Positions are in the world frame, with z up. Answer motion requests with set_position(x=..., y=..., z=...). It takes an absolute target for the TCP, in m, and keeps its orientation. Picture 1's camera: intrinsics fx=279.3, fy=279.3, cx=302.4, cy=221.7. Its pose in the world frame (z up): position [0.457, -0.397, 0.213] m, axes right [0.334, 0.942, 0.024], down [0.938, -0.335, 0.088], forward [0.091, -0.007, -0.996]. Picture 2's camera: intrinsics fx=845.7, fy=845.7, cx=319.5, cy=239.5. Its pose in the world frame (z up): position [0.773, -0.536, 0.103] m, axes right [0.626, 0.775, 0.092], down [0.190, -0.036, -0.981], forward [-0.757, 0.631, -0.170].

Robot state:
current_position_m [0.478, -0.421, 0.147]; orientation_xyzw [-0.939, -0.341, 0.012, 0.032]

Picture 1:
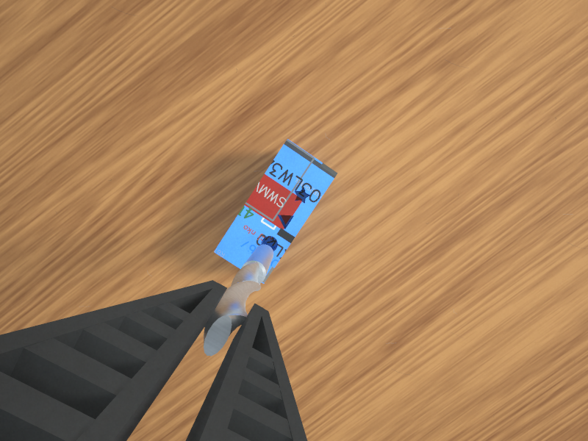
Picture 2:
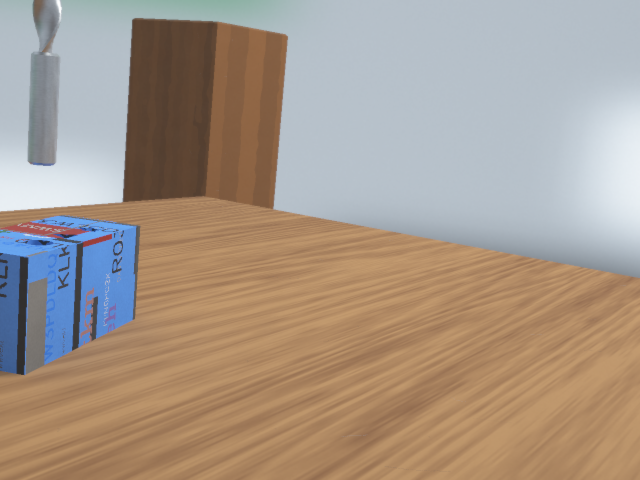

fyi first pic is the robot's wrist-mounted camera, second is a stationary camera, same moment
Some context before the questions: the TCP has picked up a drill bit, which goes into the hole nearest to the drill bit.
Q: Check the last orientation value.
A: [-0.939, -0.341, 0.012, 0.032]

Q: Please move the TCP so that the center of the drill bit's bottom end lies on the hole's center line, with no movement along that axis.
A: set_position(x=0.478, y=-0.421, z=0.147)
